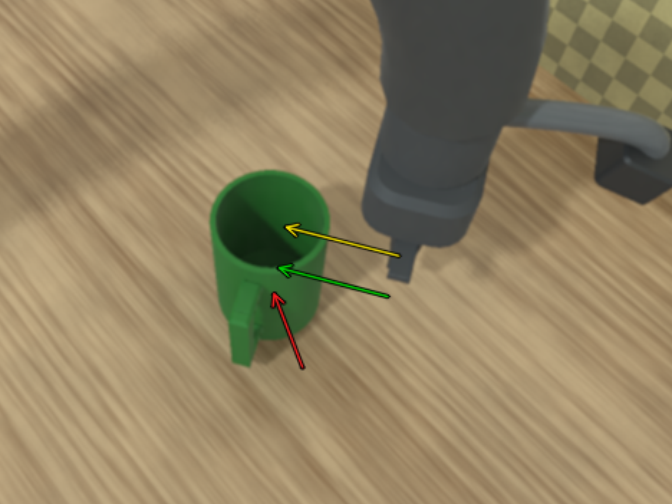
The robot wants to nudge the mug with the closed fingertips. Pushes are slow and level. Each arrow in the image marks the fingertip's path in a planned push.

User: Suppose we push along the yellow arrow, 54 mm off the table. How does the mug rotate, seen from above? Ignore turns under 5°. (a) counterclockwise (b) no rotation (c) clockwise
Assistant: a

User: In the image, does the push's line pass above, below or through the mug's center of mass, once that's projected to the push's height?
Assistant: Above it
